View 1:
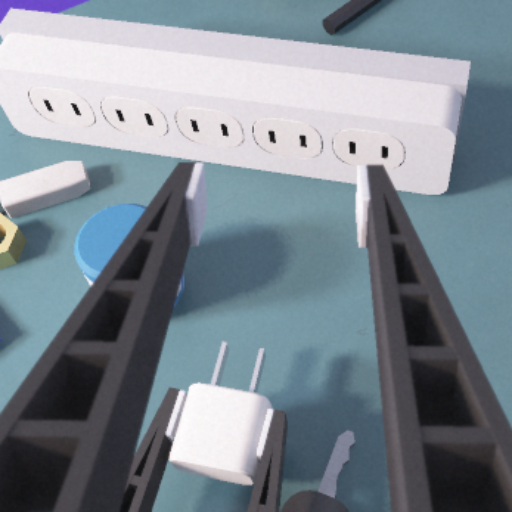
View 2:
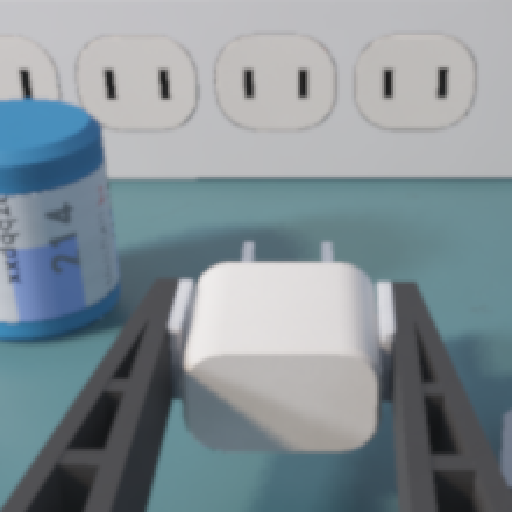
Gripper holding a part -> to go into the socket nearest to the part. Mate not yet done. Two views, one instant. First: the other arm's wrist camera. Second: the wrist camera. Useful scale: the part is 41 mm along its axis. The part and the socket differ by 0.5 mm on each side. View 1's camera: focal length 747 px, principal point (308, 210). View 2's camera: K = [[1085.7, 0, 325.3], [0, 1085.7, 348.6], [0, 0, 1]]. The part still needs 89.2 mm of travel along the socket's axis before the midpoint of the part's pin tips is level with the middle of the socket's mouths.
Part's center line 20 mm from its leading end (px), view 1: (229, 405)
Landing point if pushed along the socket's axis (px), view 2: (305, 91)
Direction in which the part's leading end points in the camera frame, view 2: [-0.01, -0.54, 0.84]
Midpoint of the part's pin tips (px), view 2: (288, 258)

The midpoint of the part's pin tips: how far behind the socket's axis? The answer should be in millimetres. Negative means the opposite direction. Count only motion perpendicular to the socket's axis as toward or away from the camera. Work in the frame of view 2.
0.7
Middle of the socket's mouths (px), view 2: (276, 83)
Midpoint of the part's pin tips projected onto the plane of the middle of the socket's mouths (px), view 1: (304, 144)
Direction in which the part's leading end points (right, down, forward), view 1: [0.20, -0.83, 0.52]
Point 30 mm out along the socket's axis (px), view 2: (268, 126)
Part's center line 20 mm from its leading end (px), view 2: (285, 321)
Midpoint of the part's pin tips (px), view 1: (244, 347)
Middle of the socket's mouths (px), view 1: (287, 138)
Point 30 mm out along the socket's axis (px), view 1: (268, 199)

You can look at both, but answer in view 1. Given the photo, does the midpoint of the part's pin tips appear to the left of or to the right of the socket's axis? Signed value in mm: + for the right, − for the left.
7.2

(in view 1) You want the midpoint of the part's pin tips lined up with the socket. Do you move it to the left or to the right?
Left
